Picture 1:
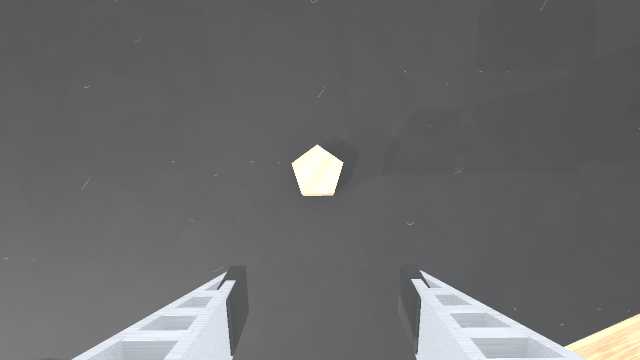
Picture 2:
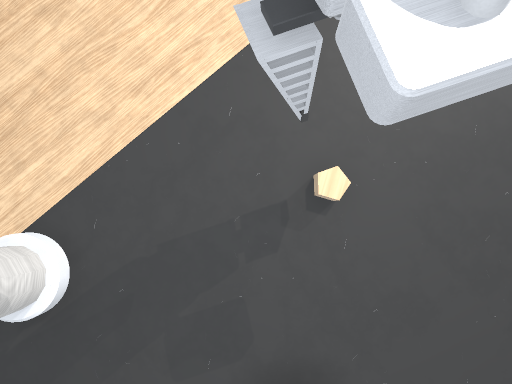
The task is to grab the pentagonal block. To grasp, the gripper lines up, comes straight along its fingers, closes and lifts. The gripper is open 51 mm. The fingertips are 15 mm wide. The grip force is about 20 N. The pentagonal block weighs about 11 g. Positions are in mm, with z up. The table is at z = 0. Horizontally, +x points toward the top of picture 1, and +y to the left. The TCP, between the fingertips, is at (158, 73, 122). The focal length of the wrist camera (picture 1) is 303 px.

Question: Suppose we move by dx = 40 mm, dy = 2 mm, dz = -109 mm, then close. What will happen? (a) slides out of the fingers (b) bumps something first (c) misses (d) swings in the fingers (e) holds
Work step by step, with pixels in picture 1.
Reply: Open fingertips: (284, 195) and (355, 194)
Their height above the table: 13 mm
Way in: clear.
The fingers overlap it by 9 mm from their tips.
Width at the pads: 25 mm
Once gripped, the pads press on it about 20° from head-on.
Weight: about 11 g
Center of mass: (317, 173)
The pads can hold that.
Answer: e

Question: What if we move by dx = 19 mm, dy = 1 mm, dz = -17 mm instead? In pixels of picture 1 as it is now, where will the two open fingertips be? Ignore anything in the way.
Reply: (256, 229) and (383, 228)

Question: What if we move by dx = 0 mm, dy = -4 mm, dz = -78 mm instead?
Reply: (286, 258) and (373, 257)
